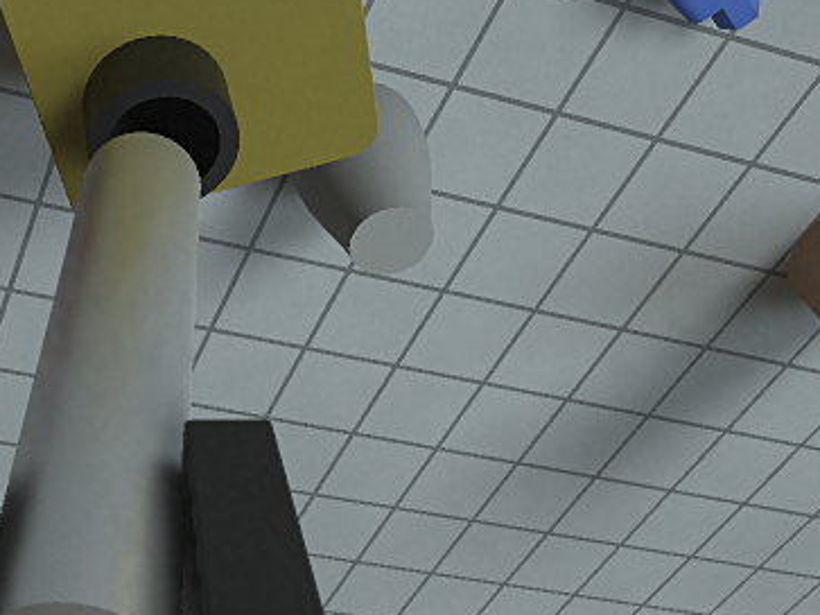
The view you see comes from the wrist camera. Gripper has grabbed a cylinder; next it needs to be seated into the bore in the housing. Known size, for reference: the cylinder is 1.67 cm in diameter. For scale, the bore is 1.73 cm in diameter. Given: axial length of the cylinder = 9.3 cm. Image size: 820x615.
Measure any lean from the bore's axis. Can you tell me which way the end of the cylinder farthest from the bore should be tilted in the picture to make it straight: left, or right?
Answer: Right
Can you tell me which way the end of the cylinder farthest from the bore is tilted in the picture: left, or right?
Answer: Left
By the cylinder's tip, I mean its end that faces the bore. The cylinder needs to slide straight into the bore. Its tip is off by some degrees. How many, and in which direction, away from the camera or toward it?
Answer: 12.0 degrees, away from the camera.
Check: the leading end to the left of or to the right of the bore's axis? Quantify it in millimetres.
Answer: 4.2 mm left
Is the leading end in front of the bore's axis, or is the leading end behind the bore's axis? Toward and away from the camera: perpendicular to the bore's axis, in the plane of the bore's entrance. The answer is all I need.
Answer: in front
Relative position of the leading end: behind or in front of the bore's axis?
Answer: in front
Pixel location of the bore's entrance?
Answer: [163, 146]
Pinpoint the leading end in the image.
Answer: [141, 187]
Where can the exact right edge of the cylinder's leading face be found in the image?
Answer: [199, 179]
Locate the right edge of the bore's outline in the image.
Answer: [220, 136]
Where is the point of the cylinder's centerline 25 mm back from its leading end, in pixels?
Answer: [129, 269]
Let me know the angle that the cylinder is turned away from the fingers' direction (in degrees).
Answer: 7.0
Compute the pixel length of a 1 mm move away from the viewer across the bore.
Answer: 5.6
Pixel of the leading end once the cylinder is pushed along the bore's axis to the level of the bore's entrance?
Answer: [133, 136]
